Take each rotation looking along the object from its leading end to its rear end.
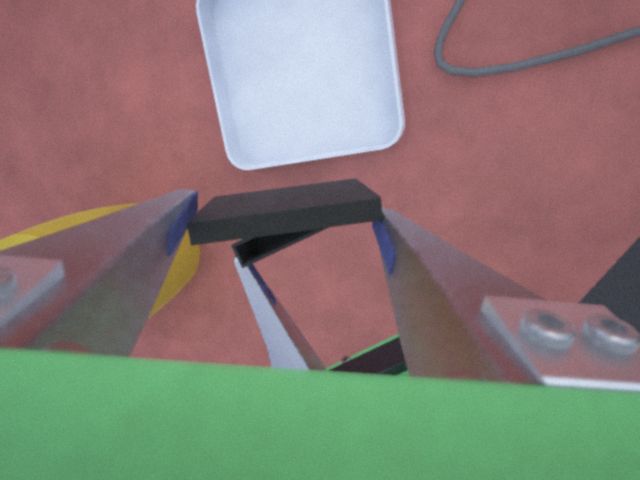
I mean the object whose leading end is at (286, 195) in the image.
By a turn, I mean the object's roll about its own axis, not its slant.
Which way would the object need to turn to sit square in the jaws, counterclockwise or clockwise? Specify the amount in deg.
Counterclockwise, 13°
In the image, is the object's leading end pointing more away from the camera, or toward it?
Away
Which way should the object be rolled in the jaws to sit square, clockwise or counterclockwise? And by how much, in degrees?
Counterclockwise, 13°
